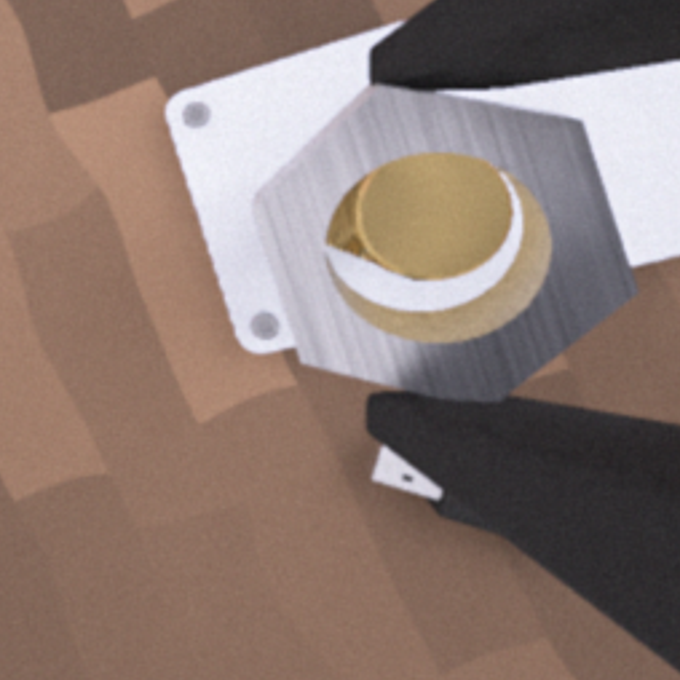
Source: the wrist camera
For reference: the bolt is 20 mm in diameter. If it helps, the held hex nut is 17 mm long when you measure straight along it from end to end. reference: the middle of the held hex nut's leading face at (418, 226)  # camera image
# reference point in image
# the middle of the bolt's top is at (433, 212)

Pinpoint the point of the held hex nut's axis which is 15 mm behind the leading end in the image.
(432, 245)
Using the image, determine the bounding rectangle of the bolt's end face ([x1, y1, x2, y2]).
[361, 147, 509, 276]
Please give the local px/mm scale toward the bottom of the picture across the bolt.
7.2
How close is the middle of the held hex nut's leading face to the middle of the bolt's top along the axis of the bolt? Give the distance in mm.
Hard to tell from nearly end-on: roughly 19 to 39 mm. A side view would help.
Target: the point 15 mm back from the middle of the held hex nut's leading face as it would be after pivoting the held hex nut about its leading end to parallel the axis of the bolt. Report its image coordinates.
(446, 231)
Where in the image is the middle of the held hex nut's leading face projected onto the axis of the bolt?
(481, 219)
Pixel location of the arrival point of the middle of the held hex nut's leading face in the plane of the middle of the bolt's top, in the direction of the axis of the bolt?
(381, 218)
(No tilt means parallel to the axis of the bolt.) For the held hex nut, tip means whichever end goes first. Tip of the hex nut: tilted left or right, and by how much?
Right by 5°
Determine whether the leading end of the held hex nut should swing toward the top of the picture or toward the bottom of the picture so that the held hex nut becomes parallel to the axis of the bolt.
Down
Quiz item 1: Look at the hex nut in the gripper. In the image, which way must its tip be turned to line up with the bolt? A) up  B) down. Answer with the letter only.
B
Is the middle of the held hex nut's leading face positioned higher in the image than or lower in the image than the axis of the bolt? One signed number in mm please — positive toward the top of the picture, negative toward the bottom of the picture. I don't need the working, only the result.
-1.0
